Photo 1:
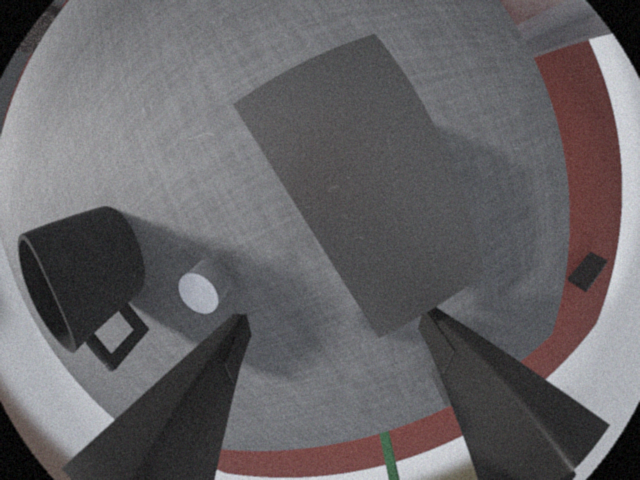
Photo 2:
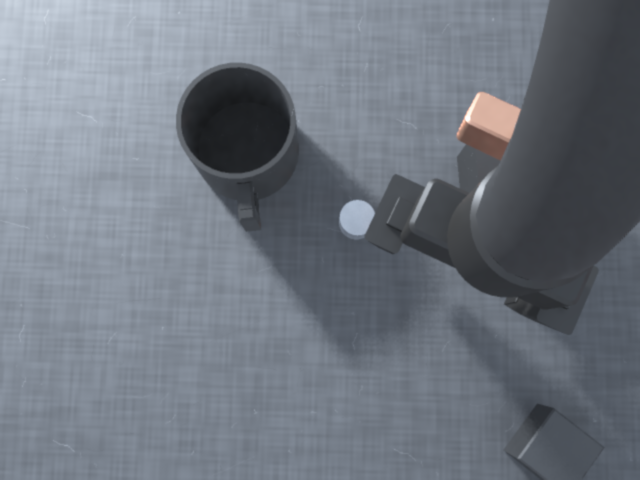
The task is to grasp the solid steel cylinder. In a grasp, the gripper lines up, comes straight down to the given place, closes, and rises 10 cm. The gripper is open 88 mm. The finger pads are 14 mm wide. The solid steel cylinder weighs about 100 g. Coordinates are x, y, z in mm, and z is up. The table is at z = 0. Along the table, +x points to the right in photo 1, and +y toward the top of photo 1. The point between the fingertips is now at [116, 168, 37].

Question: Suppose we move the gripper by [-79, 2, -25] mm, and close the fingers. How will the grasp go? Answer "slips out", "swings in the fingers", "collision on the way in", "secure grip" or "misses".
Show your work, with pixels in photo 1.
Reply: Open fingertips: [157, 287] and [274, 294]
Their height above the table: 12 mm
Way in: clear.
The fingers overlap it by 11 mm from their tips.
Width at the pads: 26 mm
Once gripped, the pads press on it head-on.
Weight: about 100 g
Center of mass: [205, 285], 4 mm horizontally from the middle of where it's gripped
The pads can hold that.
Answer: secure grip

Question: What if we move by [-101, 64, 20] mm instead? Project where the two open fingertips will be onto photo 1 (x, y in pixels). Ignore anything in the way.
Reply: [68, 218] and [178, 199]

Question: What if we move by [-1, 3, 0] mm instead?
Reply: [245, 320] and [418, 314]

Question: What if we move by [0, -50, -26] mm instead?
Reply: [270, 355] and [391, 351]

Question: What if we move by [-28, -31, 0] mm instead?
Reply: [215, 358] and [362, 363]

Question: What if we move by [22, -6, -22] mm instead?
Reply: [296, 311] and [434, 302]

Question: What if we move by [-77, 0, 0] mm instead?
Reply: [139, 308] and [270, 323]

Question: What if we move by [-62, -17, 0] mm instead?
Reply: [165, 334] and [302, 348]
